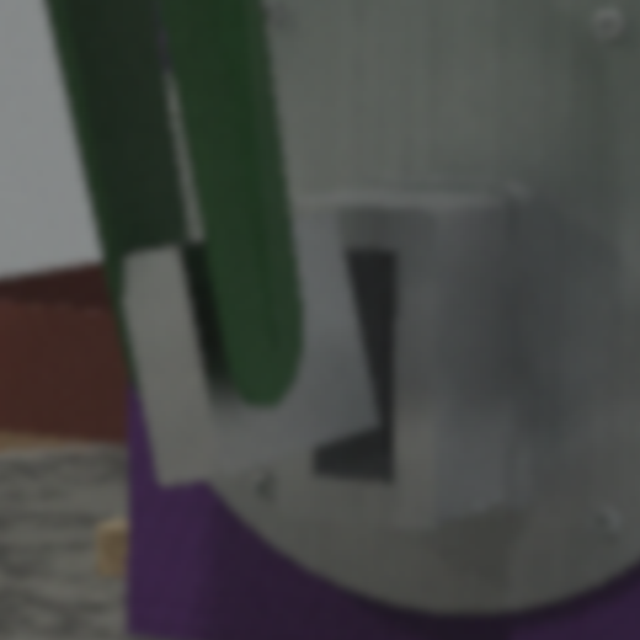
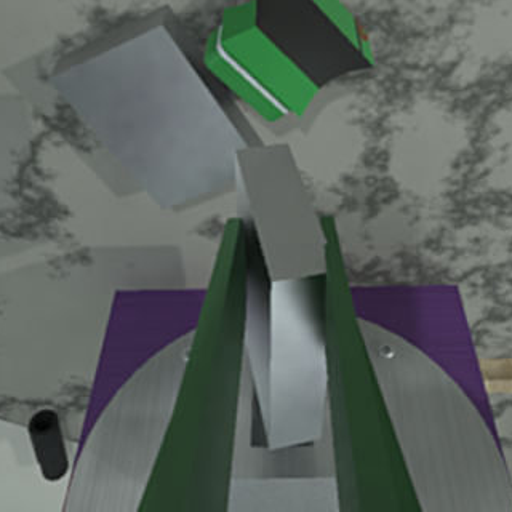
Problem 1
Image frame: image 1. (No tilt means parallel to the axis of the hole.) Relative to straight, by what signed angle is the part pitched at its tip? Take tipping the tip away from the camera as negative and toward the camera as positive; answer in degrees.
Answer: +2°
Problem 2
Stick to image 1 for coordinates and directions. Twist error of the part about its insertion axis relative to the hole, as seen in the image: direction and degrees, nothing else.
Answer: counterclockwise 13°
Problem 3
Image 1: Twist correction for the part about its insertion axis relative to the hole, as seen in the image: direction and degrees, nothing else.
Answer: clockwise 13°
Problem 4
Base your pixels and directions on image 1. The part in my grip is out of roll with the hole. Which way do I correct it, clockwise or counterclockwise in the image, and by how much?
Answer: Clockwise, by 13°.
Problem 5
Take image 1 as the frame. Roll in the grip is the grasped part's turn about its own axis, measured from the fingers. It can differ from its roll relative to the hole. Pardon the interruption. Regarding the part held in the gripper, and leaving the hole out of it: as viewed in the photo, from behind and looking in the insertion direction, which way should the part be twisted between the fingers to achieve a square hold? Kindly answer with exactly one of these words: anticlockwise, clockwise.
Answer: clockwise
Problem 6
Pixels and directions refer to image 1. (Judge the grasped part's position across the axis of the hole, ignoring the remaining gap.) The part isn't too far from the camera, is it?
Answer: No, it isn't.
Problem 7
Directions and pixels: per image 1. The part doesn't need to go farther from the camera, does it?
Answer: Yes, it does.
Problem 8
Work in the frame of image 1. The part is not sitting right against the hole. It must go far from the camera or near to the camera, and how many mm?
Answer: Far from the camera, by 3.0 mm.
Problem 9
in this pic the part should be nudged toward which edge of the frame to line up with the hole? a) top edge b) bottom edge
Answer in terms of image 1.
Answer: b
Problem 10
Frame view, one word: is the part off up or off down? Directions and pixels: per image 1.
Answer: up
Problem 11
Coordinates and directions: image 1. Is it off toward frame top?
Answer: Yes
